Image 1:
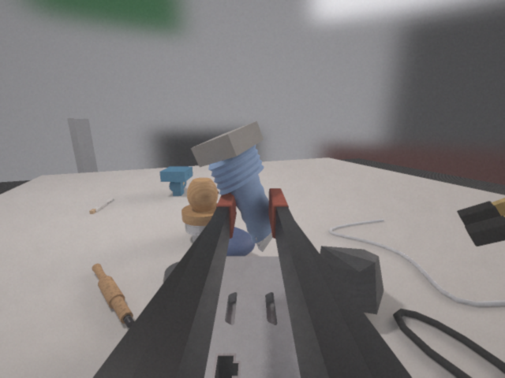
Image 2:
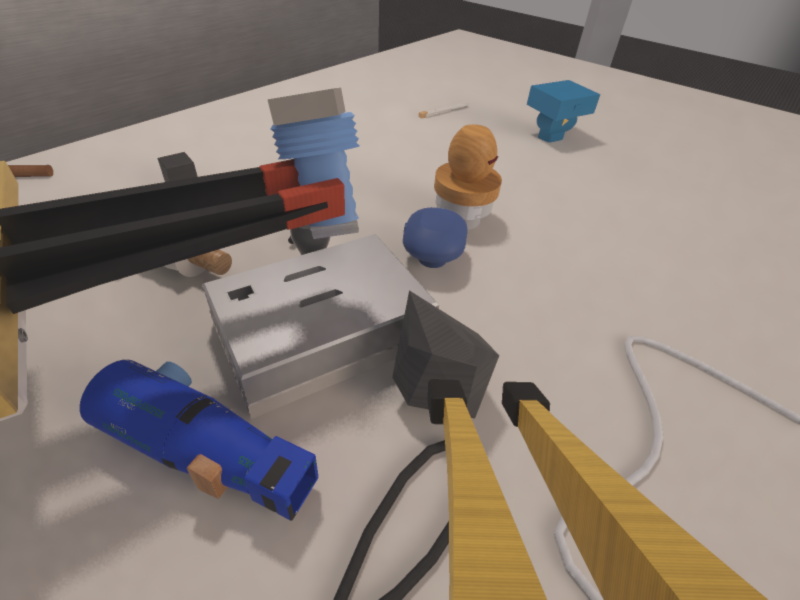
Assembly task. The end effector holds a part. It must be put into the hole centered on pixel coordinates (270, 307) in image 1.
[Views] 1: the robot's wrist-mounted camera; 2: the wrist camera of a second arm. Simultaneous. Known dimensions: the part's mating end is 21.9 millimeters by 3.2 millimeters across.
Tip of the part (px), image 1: (268, 240)
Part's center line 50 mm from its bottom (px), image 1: (233, 154)
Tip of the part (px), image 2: (336, 234)
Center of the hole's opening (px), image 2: (320, 297)
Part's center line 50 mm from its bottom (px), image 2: (311, 120)
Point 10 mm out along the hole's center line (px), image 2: (318, 282)
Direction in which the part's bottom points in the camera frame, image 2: [0.15, 0.89, 0.42]
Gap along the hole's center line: 34.2 mm
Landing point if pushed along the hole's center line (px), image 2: (339, 289)
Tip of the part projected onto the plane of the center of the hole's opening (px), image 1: (267, 293)
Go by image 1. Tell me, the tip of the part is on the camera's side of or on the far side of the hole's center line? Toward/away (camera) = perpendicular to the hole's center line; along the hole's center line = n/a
Far side
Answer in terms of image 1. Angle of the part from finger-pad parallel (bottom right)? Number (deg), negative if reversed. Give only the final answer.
21
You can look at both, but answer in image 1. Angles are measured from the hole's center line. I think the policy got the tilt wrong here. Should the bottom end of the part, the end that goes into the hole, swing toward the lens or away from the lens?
toward
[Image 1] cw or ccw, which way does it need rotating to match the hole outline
ccw
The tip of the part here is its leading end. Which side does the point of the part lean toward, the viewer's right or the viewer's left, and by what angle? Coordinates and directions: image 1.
The viewer's right, 21°
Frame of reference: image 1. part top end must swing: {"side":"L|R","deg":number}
{"side":"R","deg":21}
